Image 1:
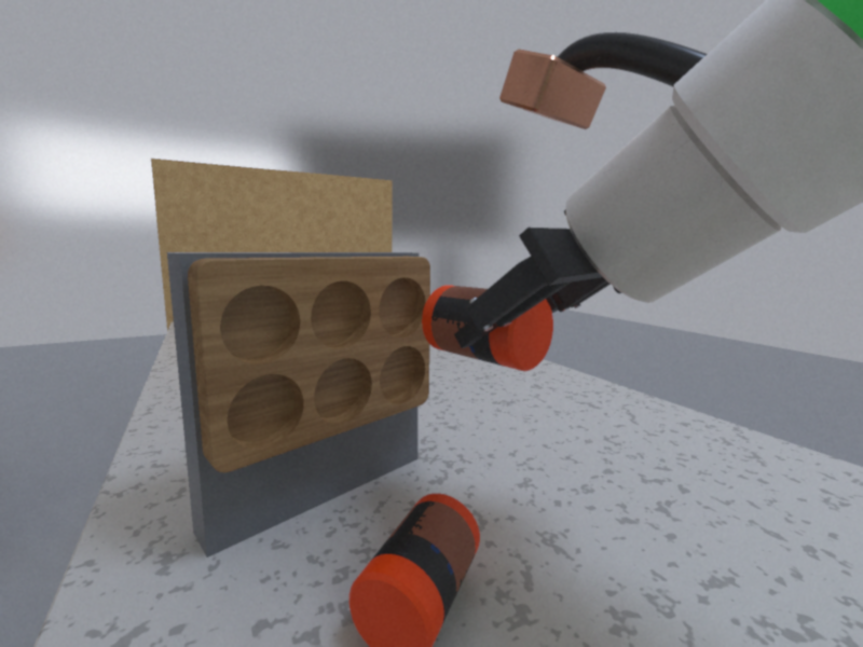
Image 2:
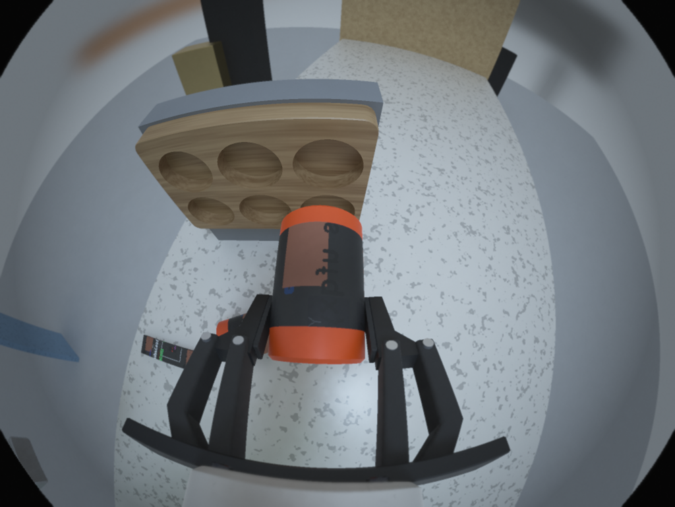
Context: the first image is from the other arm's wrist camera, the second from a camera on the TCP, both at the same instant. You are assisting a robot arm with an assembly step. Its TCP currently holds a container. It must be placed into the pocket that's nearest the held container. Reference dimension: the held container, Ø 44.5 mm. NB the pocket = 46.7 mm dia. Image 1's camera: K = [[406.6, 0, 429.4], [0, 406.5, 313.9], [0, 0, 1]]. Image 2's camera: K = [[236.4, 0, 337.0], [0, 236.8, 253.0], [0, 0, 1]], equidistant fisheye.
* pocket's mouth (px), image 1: [403, 307]
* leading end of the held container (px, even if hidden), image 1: [444, 317]
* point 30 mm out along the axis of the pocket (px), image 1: [430, 312]
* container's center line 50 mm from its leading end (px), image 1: [503, 327]
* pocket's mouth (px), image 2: [328, 166]
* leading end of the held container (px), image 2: [321, 226]
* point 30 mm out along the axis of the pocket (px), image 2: [326, 202]
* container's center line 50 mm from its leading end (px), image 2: [317, 318]
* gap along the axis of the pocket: 46 mm
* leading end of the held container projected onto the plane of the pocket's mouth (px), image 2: [324, 167]
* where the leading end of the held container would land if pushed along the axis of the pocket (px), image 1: [401, 309]

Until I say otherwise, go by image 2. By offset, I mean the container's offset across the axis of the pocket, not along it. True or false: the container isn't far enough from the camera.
False

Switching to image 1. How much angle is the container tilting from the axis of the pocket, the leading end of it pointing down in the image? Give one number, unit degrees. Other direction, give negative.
0
